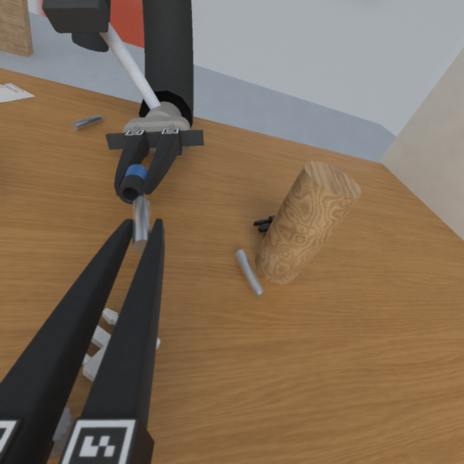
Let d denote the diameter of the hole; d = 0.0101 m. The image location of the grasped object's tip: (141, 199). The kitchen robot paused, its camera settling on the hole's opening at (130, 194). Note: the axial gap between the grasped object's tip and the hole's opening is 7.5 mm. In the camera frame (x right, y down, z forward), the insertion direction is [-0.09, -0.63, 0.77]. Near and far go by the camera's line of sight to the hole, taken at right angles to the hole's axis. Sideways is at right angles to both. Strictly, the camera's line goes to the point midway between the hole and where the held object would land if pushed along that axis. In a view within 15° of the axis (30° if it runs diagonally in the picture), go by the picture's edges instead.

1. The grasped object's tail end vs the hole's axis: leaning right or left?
Right

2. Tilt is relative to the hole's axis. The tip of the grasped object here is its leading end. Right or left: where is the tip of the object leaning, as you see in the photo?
left

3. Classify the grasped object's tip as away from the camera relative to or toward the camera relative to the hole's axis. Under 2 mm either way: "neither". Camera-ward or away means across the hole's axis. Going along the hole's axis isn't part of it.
Toward

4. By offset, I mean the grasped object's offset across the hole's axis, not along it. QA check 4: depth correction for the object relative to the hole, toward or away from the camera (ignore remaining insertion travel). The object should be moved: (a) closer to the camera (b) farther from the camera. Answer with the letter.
b

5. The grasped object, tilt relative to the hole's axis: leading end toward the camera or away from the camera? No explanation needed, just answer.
Away

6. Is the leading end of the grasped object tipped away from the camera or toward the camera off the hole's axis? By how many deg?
Away, 4.5°

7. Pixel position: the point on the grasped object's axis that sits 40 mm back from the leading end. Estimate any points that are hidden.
(142, 238)

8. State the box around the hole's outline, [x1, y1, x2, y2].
[122, 187, 138, 201]

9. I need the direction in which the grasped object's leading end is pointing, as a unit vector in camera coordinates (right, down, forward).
[-0.26, -0.61, 0.75]

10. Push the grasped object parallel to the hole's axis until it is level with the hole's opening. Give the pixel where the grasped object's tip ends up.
(143, 192)

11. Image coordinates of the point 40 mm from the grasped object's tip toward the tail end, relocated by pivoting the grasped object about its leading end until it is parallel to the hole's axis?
(129, 240)
